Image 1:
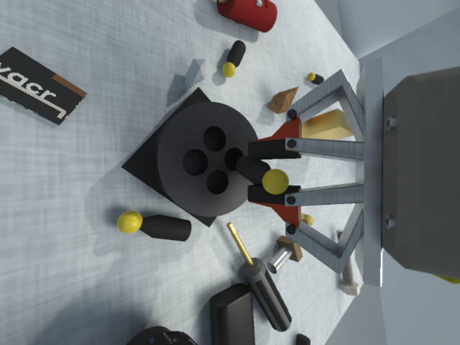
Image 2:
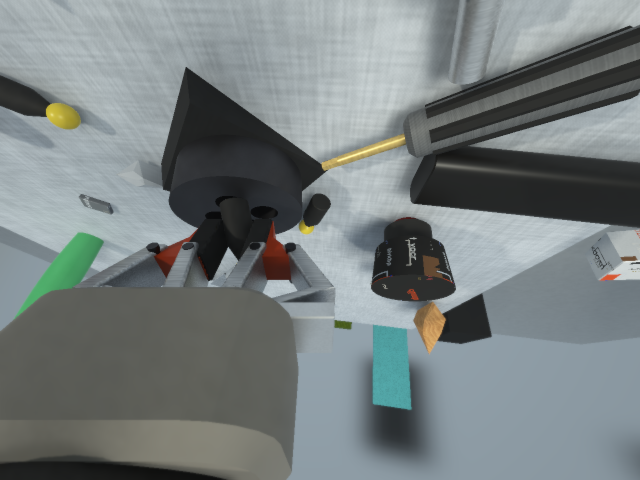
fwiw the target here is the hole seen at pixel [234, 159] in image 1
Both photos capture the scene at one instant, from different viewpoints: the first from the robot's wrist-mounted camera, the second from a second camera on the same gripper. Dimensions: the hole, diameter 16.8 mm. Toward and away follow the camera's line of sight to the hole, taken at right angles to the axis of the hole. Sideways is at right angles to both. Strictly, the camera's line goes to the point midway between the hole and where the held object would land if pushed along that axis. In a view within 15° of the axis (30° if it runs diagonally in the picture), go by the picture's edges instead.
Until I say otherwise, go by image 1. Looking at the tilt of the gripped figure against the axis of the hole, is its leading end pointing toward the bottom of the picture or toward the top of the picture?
up

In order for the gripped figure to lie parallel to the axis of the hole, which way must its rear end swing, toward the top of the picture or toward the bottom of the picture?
up

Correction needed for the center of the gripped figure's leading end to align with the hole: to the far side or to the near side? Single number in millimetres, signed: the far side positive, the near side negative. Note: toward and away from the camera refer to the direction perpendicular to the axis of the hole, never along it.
-7

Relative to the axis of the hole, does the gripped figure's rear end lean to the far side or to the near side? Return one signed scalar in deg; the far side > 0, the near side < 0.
-10

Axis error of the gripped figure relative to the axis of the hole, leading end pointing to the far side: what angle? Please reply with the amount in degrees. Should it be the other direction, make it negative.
10

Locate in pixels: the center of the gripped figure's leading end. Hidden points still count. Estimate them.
(245, 165)

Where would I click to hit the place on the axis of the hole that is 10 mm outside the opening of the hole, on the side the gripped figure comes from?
(242, 159)

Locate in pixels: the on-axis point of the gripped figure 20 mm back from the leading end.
(258, 172)

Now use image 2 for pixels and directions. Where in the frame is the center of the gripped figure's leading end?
(233, 203)

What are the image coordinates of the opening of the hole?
(231, 203)

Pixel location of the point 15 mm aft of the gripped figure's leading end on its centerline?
(239, 229)

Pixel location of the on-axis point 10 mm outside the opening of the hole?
(229, 219)

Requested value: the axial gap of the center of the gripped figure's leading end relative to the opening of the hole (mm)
4

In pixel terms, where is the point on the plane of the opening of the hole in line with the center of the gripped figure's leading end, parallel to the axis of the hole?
(234, 197)

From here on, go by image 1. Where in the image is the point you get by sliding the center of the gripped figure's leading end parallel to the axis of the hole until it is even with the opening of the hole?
(242, 165)
